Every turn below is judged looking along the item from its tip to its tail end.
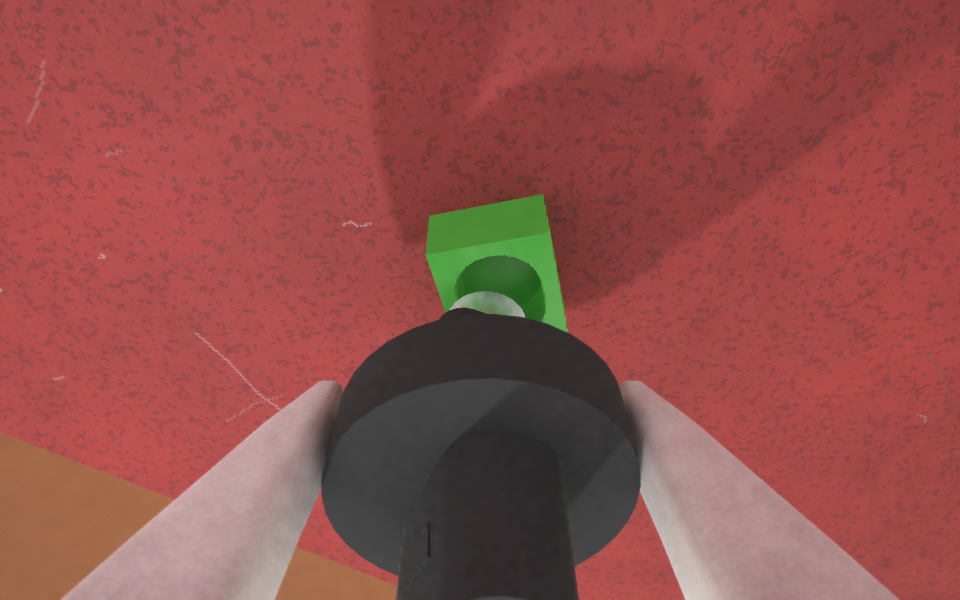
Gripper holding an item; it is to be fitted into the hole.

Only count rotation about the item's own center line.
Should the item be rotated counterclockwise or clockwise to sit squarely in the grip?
Clockwise
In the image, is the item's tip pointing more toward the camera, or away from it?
Away
